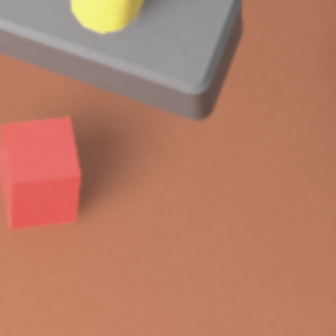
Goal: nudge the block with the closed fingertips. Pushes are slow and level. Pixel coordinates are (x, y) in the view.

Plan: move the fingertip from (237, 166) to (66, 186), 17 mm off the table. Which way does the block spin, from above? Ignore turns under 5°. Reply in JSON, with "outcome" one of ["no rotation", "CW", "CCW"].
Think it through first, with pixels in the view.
In the view, it goes mostly left.
The center of mass is at (39, 174). Projected to the push's height, it's at (39, 169).
The push's line passes below the center of mass.
Pushing left, below the center of mass, turns it clockwise.
Answer: {"outcome": "CW"}
